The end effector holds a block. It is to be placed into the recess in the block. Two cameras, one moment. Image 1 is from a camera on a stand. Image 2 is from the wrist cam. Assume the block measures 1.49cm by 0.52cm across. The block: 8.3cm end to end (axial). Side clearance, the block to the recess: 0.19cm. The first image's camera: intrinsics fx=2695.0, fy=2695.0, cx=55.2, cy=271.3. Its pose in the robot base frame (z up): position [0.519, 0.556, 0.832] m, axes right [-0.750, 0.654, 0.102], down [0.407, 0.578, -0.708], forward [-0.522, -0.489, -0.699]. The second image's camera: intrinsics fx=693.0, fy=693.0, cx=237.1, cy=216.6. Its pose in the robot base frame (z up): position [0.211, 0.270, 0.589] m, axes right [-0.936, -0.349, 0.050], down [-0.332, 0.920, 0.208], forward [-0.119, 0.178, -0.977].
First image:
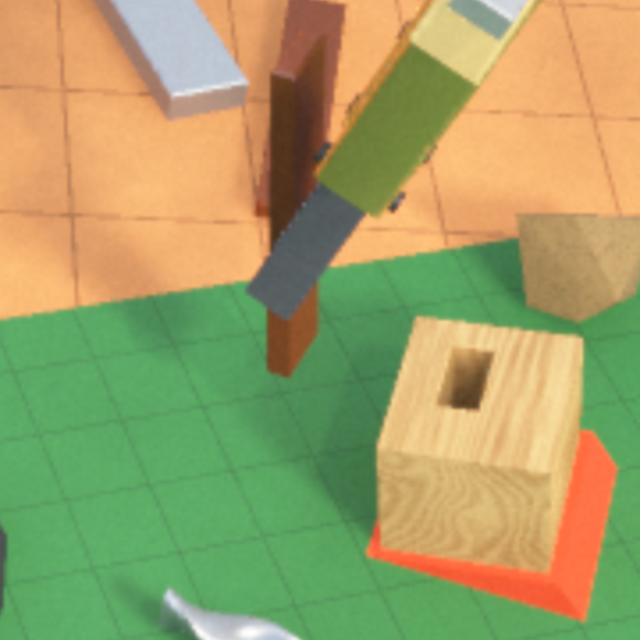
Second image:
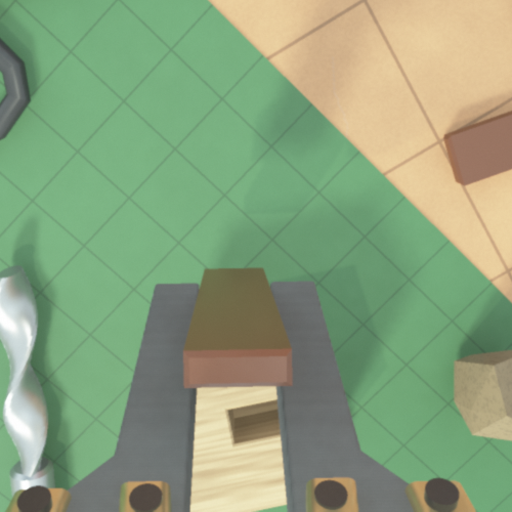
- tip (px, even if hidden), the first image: [292, 355]
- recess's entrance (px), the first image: [465, 376]
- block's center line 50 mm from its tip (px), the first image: [296, 178]
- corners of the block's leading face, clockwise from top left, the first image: [297, 333], [312, 338], [287, 377], [271, 372]
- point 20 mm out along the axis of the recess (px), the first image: [465, 306]
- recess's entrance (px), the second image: [266, 420]
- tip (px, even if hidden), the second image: [234, 277]
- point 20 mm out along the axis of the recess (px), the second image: [271, 445]
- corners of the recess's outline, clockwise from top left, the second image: [227, 410], [298, 395], [305, 429], [234, 444]
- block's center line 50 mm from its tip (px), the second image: [235, 319]
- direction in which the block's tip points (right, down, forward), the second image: [-0.01, -0.06, 1.00]
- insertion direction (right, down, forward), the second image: [-0.01, 0.00, 1.00]
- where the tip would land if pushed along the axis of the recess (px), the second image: [234, 277]
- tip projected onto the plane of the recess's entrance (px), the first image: [292, 356]
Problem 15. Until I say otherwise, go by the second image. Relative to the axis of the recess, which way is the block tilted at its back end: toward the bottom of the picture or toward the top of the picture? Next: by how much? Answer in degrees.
down, 4 deg
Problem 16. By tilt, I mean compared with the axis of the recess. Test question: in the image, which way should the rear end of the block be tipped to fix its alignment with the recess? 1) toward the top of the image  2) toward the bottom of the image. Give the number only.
1
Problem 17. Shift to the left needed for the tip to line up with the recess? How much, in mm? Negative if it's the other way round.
-8.4
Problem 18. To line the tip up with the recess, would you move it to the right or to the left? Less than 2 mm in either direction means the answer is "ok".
right
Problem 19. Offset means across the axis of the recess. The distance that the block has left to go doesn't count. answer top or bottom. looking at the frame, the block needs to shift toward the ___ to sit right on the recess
bottom
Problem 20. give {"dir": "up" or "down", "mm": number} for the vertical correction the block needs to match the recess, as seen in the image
{"dir": "down", "mm": 36.4}
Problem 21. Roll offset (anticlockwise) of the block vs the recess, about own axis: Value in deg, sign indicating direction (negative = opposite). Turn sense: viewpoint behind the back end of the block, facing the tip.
-11
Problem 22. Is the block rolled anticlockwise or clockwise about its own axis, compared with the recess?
clockwise
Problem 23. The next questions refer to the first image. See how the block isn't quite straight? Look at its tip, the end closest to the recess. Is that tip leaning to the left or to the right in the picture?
Left
